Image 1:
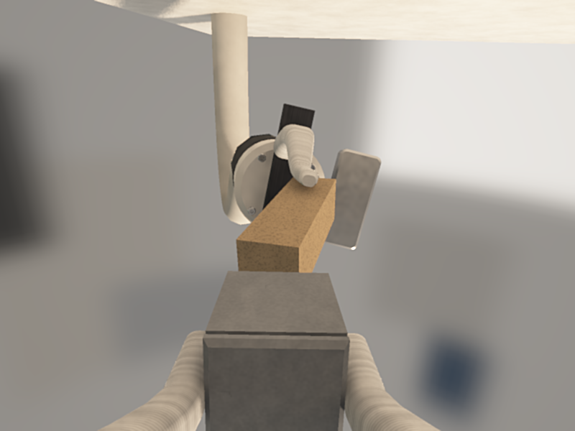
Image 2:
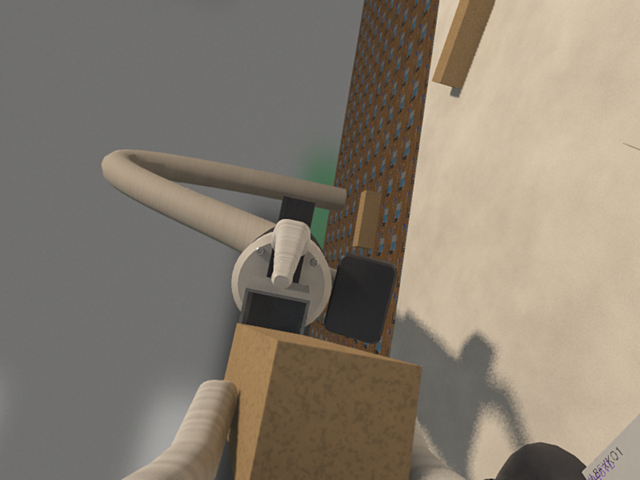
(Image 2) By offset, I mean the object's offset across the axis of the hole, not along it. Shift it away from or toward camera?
Toward
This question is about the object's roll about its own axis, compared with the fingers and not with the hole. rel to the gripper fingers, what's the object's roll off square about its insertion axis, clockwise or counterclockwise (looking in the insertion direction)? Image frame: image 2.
clockwise
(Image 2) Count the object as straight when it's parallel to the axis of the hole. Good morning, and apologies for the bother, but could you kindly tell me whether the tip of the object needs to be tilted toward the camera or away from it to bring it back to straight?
Toward
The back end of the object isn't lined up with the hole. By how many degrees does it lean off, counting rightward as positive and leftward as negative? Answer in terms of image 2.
+9°
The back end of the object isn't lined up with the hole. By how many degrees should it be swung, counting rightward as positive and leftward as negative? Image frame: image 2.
-9°
